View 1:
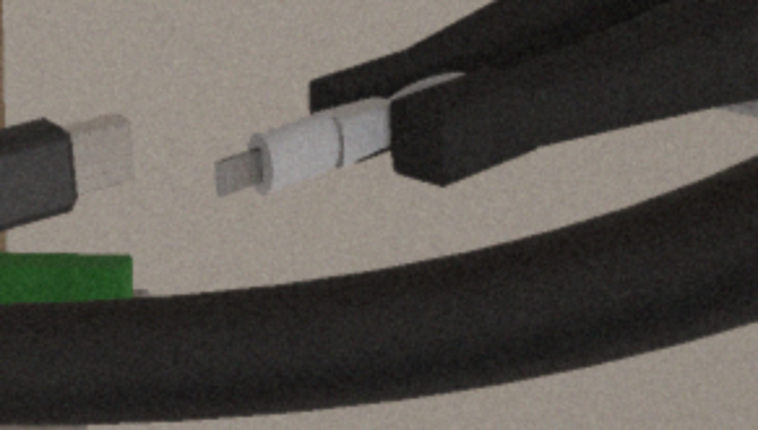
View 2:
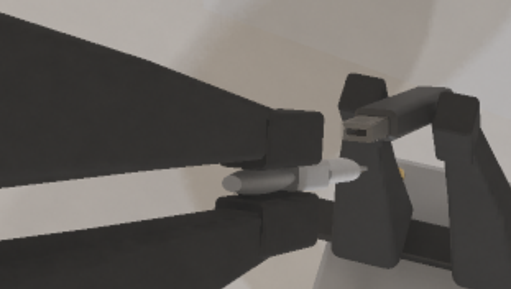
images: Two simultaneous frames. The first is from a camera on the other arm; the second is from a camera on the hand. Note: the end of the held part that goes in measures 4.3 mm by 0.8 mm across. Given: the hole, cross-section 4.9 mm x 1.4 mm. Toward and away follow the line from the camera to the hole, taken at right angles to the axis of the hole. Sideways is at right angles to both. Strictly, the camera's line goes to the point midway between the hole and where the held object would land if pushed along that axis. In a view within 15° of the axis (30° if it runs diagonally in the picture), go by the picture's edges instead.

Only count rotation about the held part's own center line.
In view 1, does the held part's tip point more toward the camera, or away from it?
toward
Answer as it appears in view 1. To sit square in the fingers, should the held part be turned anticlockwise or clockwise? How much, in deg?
0°
